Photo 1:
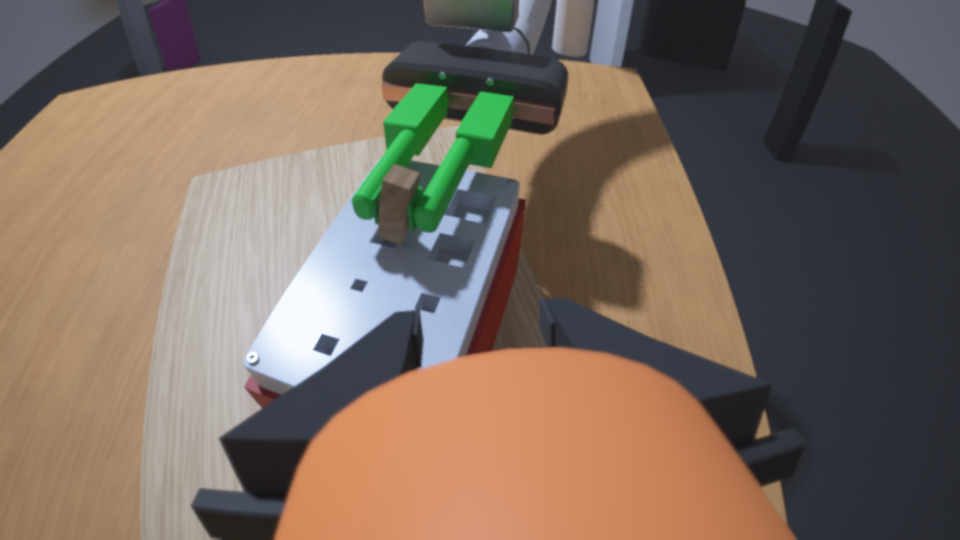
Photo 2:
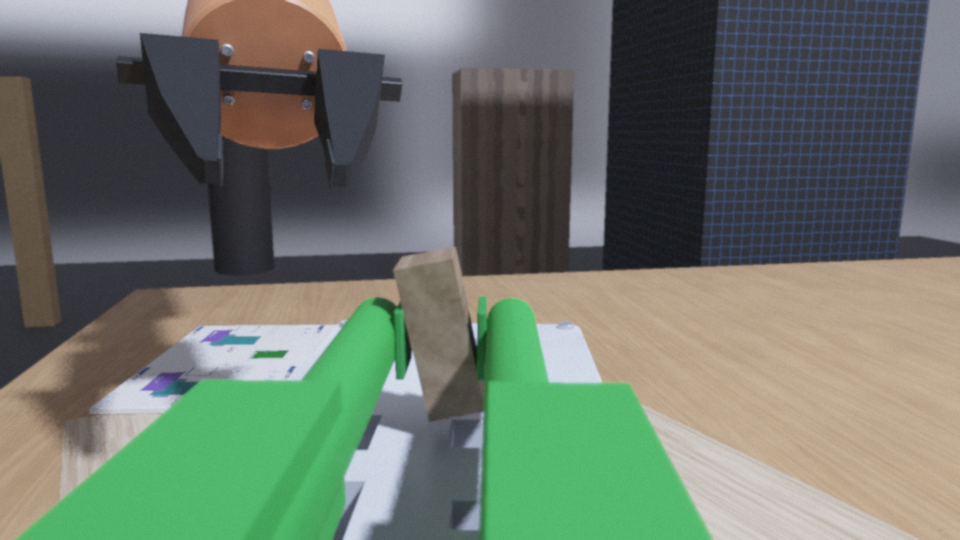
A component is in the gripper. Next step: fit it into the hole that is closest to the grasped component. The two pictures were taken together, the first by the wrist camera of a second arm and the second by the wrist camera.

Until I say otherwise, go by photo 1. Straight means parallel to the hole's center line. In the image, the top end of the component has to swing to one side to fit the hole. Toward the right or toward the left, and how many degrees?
Toward the left, 11°
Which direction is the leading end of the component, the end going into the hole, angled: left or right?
left
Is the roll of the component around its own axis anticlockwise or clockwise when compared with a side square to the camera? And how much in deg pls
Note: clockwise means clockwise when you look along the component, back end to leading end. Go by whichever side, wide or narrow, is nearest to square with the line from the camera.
17° clockwise
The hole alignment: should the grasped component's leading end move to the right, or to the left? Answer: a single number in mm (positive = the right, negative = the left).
-3.8
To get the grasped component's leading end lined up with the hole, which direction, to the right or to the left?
Left
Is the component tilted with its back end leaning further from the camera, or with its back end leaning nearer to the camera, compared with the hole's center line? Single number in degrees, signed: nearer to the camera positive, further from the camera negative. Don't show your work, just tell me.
+5
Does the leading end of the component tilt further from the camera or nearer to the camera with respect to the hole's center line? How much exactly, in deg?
5° further
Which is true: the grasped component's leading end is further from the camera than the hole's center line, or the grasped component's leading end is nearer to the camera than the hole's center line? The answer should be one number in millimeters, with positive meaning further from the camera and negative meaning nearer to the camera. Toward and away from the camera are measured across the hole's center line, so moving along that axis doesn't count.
-5.1
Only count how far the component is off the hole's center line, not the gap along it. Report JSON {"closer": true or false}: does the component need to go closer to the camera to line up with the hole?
{"closer": false}
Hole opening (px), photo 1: [387, 235]
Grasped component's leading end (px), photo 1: [394, 232]
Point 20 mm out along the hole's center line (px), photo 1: [383, 208]
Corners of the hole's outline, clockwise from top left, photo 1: [381, 223], [405, 229], [394, 247], [370, 241]
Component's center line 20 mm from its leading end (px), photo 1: [397, 205]
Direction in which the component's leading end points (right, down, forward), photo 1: [-0.22, 0.61, 0.76]
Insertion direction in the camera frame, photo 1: [-0.03, 0.66, 0.75]
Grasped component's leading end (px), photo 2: [458, 405]
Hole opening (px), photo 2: [481, 433]
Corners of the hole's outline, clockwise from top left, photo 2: [453, 420], [509, 421], [510, 446], [449, 446]
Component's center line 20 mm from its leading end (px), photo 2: [442, 333]
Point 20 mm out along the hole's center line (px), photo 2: [481, 358]
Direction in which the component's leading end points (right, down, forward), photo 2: [0.20, 0.96, 0.21]
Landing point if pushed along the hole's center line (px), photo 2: [458, 428]
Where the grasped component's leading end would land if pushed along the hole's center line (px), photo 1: [395, 240]
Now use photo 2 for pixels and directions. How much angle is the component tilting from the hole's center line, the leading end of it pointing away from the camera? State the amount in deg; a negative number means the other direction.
+1
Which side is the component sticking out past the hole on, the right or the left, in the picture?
left
